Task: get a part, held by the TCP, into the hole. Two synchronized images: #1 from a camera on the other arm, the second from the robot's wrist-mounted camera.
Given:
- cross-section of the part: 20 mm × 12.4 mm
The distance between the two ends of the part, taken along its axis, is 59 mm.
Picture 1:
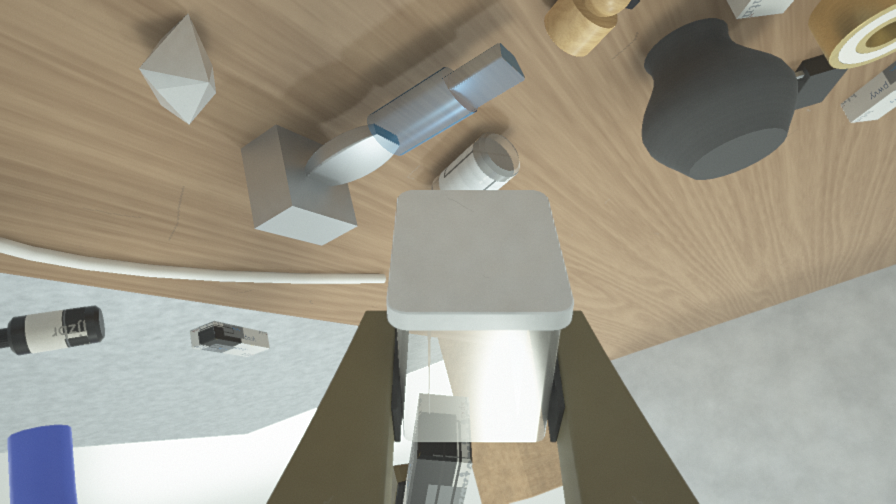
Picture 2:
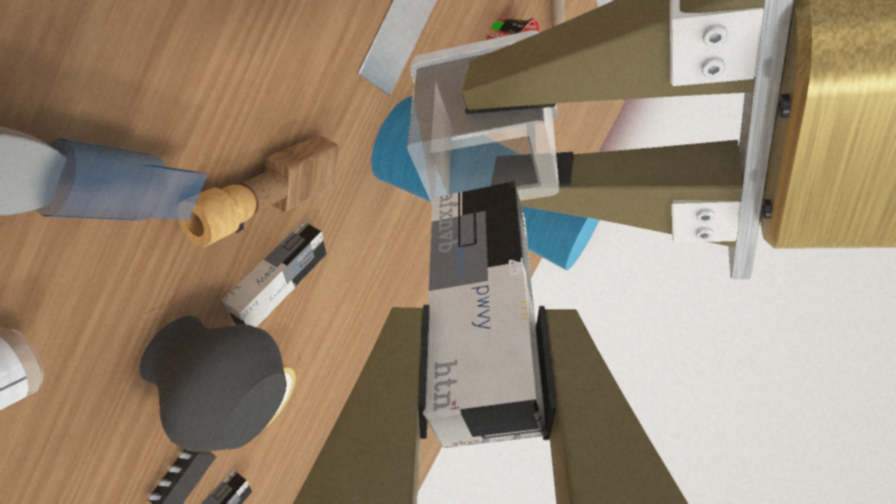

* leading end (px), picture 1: (444, 424)
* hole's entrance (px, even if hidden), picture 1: (471, 373)
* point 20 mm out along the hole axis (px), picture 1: (468, 432)
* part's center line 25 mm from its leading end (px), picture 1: (432, 492)
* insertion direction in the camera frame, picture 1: [0.00, -0.81, -0.59]
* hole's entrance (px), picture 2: (485, 170)
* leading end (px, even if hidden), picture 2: (479, 206)
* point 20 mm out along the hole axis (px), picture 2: (485, 229)
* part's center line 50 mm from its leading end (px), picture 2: (485, 382)
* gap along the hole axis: 17.3 mm
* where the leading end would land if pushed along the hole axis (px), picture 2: (479, 155)
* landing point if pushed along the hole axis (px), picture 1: (445, 372)

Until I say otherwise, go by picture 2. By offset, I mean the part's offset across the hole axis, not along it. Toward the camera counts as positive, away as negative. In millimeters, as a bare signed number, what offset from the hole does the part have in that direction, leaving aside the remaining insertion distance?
5.4

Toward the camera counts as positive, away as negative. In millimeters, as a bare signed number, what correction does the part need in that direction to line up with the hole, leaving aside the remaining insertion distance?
-5.4

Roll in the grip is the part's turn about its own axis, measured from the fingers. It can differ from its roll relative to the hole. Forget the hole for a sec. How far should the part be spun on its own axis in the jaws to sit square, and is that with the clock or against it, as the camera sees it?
15 degrees with the clock

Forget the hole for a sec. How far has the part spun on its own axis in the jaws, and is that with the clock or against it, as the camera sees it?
15 degrees against the clock

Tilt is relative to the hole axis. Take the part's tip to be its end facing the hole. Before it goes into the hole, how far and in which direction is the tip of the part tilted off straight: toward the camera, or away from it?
8° away from the camera

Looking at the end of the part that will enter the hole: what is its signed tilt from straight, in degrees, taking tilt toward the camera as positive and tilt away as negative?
-8°

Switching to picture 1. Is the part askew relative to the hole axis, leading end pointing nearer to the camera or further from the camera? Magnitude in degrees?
further, 4°

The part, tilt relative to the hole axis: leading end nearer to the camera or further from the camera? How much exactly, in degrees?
further, 4°

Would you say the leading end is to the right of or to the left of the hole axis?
left

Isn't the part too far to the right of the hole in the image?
No
